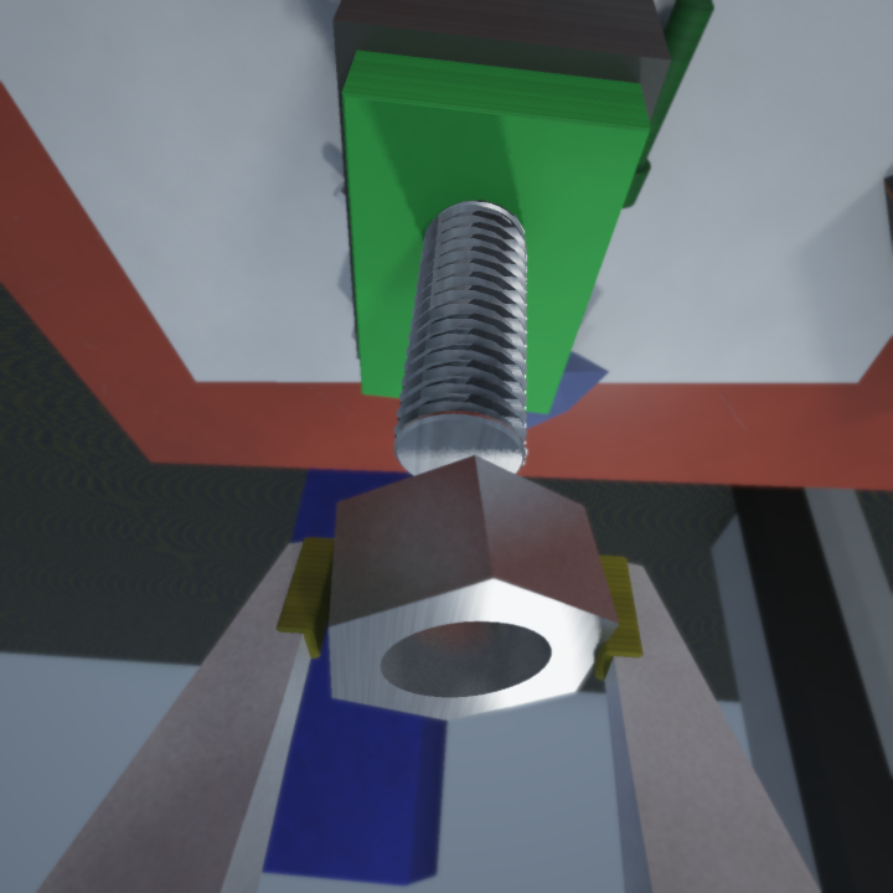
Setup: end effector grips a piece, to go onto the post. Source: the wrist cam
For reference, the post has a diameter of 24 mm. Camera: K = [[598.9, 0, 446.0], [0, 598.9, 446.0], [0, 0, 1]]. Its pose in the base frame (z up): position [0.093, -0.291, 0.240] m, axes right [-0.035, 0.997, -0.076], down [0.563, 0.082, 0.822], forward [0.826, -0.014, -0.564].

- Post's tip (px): [459, 457]
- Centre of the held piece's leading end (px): [454, 544]
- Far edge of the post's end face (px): [456, 488]
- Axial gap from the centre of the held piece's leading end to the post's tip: 14.5 mm
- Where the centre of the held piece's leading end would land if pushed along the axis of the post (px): [460, 471]
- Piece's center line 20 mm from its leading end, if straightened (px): [445, 668]

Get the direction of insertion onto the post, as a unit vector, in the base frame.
[0.00, 0.00, -1.00]

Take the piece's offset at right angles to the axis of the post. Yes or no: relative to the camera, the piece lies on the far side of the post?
Yes

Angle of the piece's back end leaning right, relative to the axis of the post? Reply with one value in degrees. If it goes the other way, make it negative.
8

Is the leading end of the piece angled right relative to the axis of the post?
No

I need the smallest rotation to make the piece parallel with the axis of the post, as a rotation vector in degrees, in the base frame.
[8, 10, 0]

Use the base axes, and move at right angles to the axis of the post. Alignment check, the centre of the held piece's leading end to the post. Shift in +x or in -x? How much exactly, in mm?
-x, 4.6 mm

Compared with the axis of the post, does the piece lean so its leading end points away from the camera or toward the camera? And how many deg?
Away, 10°

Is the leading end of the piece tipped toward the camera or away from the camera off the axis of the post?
Away
